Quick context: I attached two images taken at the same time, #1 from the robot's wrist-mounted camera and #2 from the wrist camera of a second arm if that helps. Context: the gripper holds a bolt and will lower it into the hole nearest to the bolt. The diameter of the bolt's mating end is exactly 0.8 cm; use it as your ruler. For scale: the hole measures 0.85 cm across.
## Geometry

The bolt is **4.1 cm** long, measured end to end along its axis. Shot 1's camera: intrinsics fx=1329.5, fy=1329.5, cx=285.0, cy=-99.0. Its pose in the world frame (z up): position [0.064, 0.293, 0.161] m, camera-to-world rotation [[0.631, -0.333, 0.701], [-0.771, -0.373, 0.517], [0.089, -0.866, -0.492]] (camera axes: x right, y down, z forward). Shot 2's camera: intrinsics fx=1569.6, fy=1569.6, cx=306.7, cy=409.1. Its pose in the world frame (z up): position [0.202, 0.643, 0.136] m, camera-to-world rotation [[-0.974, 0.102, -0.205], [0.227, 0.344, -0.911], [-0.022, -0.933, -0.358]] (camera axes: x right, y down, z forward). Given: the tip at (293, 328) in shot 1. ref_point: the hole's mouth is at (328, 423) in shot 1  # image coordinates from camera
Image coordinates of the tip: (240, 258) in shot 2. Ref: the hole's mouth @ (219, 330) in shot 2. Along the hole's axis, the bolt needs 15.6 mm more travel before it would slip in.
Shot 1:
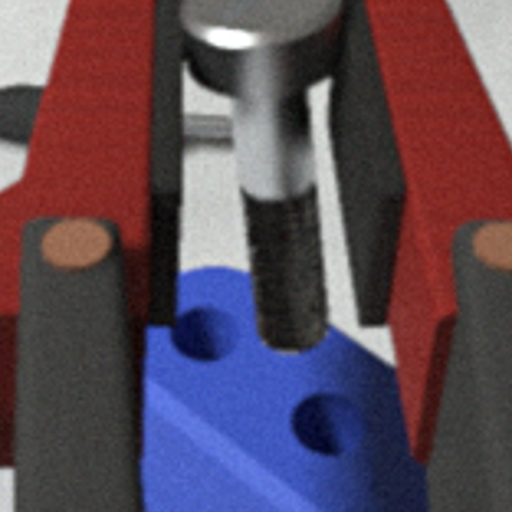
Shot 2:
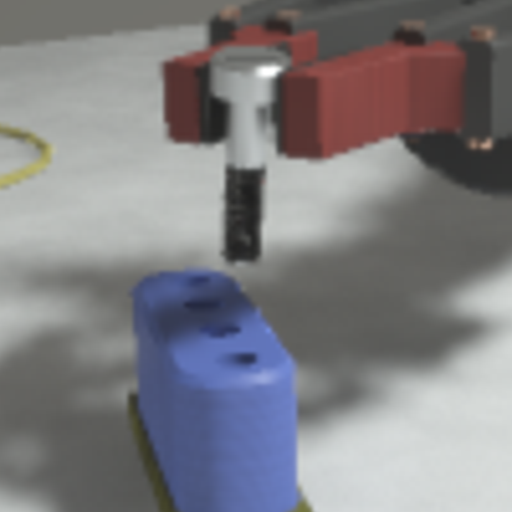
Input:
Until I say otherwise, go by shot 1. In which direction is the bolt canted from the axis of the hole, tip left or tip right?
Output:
Right
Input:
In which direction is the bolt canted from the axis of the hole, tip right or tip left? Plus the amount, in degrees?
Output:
10.1° right
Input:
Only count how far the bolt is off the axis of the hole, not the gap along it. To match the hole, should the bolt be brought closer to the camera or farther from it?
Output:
Farther
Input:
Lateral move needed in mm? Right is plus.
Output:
5.2 mm
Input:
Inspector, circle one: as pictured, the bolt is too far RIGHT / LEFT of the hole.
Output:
Left
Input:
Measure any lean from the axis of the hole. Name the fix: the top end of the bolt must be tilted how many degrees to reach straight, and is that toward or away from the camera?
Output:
2.5 degrees toward the camera
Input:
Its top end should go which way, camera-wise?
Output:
Toward the camera.
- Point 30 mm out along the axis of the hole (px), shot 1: (359, 223)
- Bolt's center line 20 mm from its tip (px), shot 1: (277, 175)
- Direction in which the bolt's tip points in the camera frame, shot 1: [0.08, 0.90, 0.44]
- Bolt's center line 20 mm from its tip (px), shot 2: (245, 162)
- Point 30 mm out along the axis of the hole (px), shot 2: (213, 184)
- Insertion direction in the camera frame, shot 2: [0.02, 0.93, 0.36]
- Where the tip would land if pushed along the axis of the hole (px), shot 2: (243, 333)
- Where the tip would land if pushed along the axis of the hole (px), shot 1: (280, 428)
